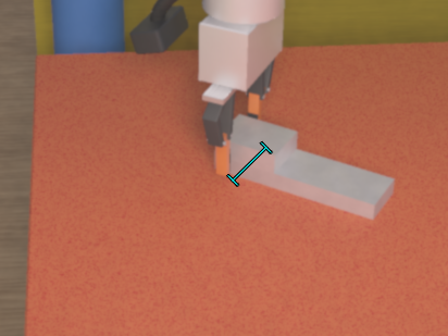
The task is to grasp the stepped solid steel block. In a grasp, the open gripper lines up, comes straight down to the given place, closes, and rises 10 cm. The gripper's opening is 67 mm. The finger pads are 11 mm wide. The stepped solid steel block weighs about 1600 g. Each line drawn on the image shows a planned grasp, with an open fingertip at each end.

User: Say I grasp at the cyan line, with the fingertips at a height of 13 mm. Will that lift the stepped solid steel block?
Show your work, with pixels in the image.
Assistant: Open fingertips: (232, 180) and (266, 147)
Way in: a finger hits the stepped solid steel block at (262, 125).
Answer: No
